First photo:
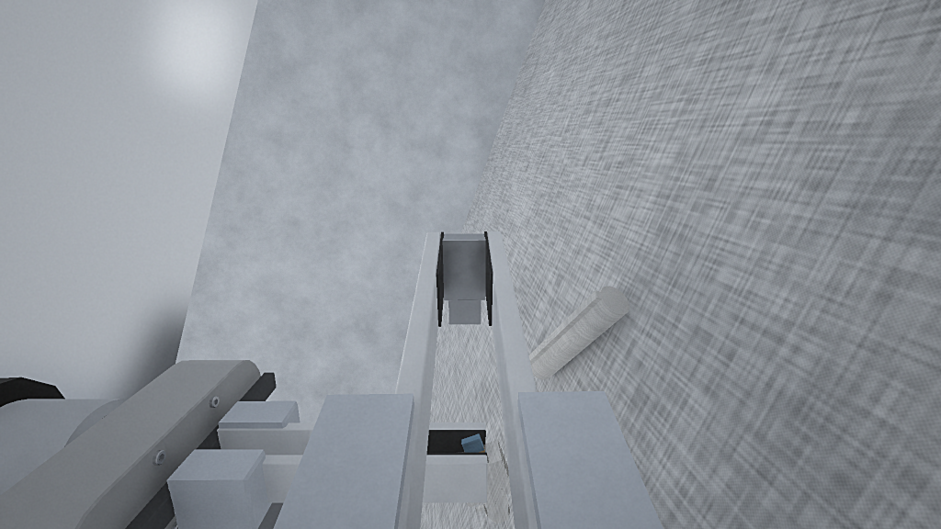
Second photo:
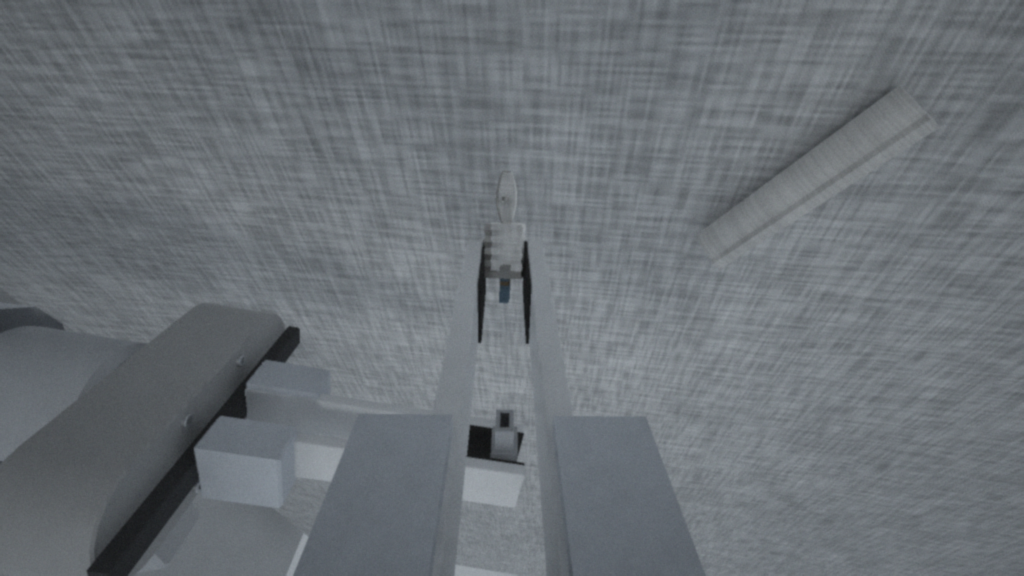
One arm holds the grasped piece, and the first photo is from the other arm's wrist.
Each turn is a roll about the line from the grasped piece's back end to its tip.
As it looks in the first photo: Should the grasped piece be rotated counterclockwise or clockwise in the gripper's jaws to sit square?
Clockwise
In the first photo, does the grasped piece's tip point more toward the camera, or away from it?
Toward
